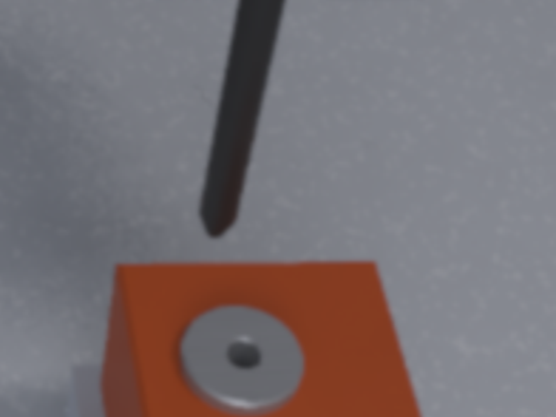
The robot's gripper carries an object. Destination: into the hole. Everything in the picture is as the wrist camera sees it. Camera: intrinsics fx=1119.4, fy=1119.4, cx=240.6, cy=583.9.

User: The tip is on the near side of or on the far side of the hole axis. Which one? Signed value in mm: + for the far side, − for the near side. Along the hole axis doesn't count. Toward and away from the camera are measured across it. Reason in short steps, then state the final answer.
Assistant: Tip at (214, 233), hole at (243, 353)
Gap along the axis ≈ 22.8 mm
Pushed straight in, it lands at (184, 358)
Its miss has a component of 21.4 px to the near side
Scale that way ≈ 5.99 px/mm
Offset = 21.4 / 5.99 = 3.6 mm
=> -3.6
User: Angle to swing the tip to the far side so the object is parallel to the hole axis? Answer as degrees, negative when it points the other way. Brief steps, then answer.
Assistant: Tip at (214, 233)
20 mm back along its center line: (247, 70)
If it were straight, that would be at (248, 85)
The difference has a component of 14.7 px to the far side
At about 6.87 px/mm, that's 14.7 / 6.87 = 2.1 mm
Its top leans asin(2.1 / 20) = 6° that way, so its tip points to the near side
=> 6
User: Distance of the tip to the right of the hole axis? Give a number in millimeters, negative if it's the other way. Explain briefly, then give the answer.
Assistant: Tip at (214, 233), hole at (243, 353)
Gap along the axis ≈ 22.8 mm
Pushed straight in, it lands at (184, 358)
Its miss has a component of 55.6 px left
Scale that way ≈ 7.62 px/mm
Offset = 55.6 / 7.62 = 7.3 mm
=> -7.3
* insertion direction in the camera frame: [-0.19, 0.44, 0.88]
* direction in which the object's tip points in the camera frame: [-0.18, 0.54, 0.82]
